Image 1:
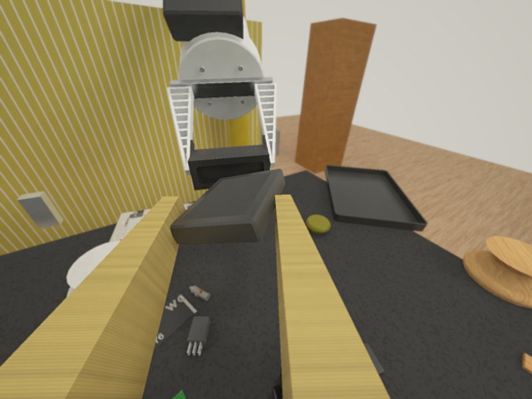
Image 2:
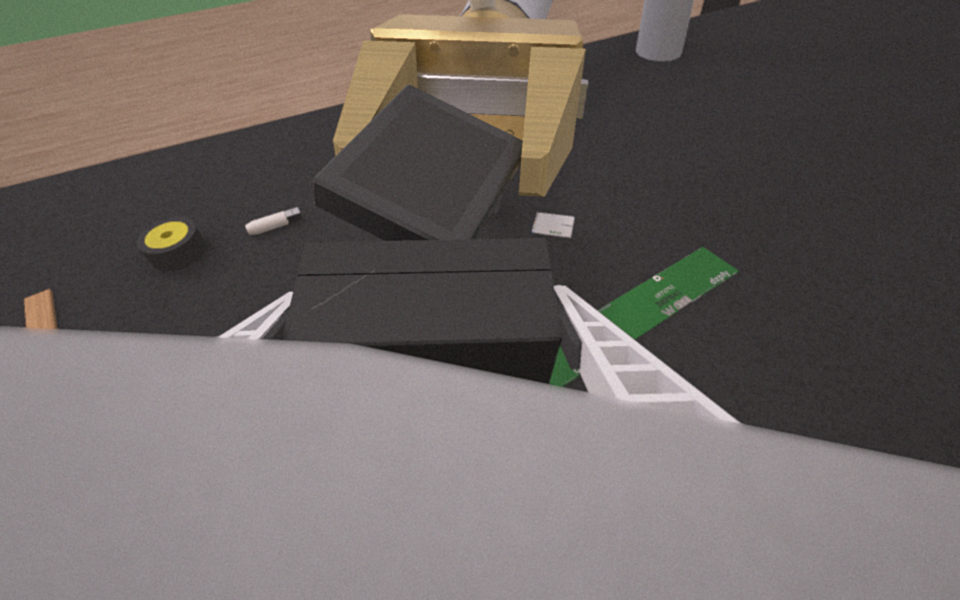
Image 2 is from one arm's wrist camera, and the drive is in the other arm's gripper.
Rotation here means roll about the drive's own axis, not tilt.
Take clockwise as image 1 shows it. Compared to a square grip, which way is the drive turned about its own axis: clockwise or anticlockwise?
anticlockwise
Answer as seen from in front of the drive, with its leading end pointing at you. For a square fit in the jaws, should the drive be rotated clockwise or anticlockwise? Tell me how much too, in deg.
anticlockwise, 16 deg
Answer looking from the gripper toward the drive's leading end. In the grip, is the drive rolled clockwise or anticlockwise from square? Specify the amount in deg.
anticlockwise, 16 deg
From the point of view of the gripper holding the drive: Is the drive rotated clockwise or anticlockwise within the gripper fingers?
anticlockwise
